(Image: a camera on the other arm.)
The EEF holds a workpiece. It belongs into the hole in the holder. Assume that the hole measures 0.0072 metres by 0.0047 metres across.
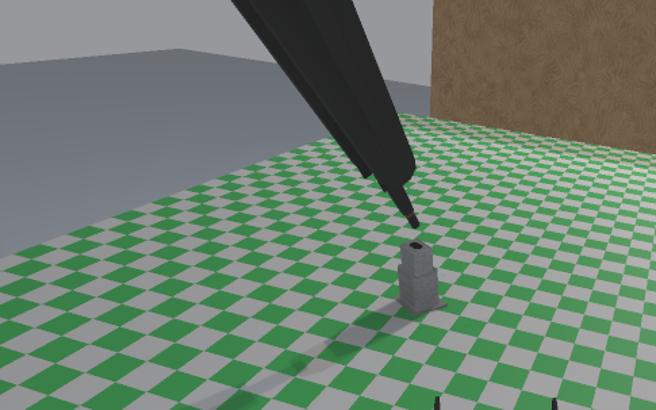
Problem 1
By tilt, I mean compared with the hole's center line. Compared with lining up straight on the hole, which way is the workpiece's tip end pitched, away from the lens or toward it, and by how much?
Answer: Away from the lens, 15°

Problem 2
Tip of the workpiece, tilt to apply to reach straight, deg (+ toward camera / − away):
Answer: 15°

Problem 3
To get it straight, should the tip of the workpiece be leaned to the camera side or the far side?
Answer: Lean it 15° to the camera side.

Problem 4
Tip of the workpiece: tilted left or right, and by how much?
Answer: Right by 21°
